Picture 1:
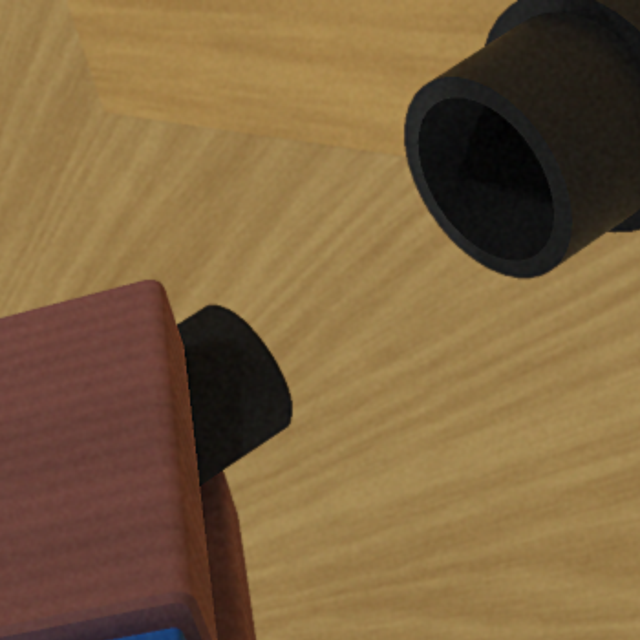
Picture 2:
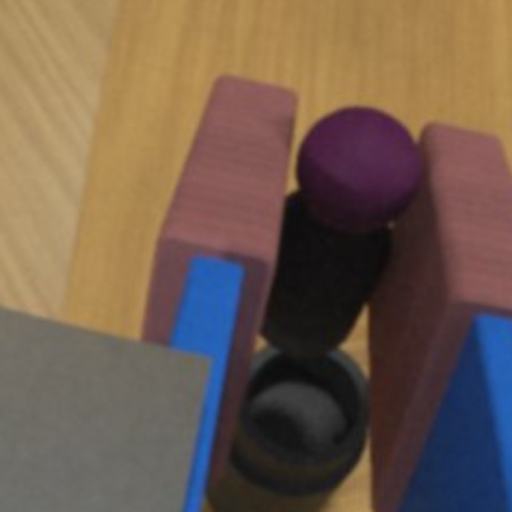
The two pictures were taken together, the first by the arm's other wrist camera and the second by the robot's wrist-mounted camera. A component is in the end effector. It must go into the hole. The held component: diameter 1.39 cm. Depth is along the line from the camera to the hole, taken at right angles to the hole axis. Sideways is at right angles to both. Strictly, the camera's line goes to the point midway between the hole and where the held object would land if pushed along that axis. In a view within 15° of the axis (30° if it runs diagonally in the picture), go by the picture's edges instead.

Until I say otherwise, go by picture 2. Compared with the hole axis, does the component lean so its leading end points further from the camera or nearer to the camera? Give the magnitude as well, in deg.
Nearer, 0.8°
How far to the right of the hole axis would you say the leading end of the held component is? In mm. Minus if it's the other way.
-5.5
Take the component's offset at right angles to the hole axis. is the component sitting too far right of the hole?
no
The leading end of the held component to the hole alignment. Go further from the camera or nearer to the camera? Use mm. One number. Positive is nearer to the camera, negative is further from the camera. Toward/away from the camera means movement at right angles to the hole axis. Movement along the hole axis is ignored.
1.0
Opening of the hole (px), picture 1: (482, 181)
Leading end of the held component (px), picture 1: (249, 364)
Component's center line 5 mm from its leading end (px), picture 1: (207, 392)
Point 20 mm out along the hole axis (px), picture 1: (317, 291)
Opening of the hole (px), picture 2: (304, 400)
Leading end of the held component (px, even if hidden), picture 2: (302, 308)
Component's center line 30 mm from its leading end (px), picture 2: (351, 186)
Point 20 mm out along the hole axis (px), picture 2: (328, 353)
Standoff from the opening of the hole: 27.5 mm
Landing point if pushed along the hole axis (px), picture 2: (274, 379)
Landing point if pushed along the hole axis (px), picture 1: (469, 217)
